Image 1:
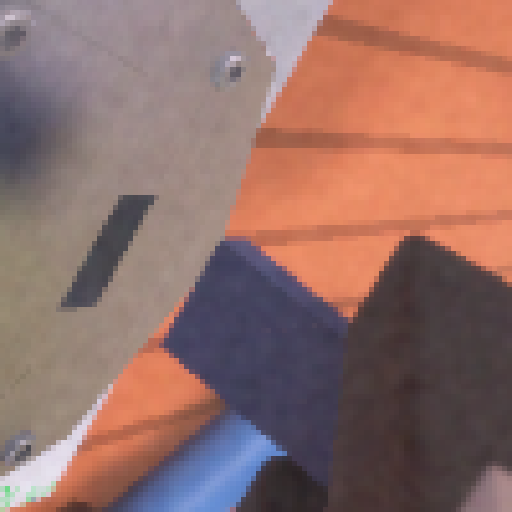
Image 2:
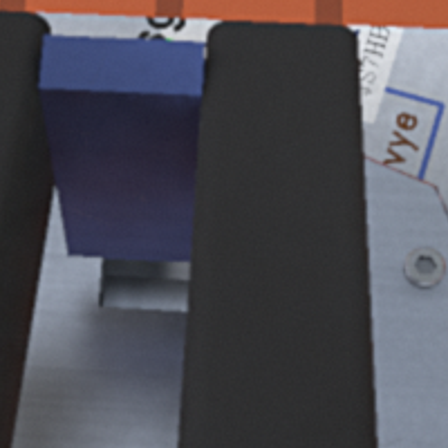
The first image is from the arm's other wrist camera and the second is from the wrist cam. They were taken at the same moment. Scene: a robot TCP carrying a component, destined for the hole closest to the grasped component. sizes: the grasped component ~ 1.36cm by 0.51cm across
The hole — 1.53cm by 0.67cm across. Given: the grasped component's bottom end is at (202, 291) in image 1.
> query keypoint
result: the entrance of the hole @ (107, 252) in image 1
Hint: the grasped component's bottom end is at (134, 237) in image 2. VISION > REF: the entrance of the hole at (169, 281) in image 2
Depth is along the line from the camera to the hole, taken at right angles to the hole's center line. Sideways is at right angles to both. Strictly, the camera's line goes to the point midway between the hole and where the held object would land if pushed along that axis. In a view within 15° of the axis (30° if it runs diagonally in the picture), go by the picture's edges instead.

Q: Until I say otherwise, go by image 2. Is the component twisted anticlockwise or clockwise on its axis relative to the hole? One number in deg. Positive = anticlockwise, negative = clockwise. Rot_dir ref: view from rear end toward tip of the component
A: 0
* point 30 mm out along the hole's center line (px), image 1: (307, 420)
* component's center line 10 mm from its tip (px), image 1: (270, 347)
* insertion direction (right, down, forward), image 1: [-0.76, -0.56, 0.33]
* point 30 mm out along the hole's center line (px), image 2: (165, 173)
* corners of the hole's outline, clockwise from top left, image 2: (102, 249), (239, 256), (236, 313), (98, 306)
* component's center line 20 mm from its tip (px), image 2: (128, 159)
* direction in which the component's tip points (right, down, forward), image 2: [0.06, 0.39, 0.92]
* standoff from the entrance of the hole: 12.3 mm
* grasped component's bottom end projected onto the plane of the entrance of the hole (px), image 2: (137, 277)
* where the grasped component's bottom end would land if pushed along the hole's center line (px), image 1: (123, 226)

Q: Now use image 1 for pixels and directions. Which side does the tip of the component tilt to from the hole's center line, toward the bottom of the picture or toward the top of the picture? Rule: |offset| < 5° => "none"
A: none
